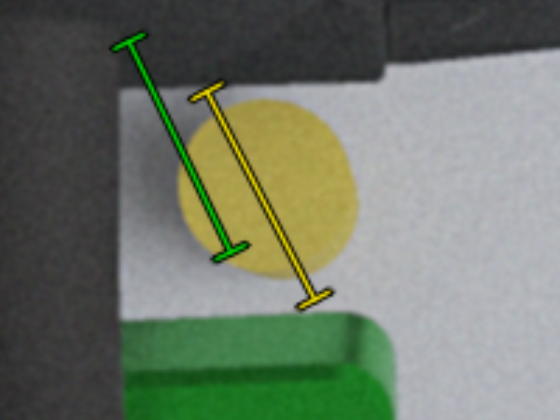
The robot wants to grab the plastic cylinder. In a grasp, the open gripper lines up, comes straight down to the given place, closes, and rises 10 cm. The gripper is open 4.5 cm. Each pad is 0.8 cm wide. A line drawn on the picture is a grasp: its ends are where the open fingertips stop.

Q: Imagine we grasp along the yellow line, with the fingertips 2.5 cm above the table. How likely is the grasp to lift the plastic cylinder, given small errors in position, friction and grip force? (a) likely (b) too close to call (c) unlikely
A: a
